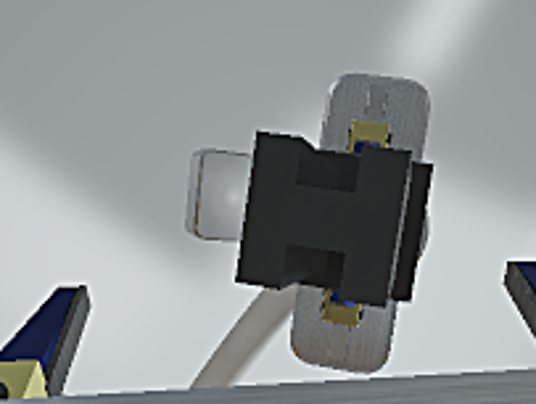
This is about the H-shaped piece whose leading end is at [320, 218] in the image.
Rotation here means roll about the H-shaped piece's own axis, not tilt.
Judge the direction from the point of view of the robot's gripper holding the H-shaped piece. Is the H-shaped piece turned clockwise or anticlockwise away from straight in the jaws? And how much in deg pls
0°
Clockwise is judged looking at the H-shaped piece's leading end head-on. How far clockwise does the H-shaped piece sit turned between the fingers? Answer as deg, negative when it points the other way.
0
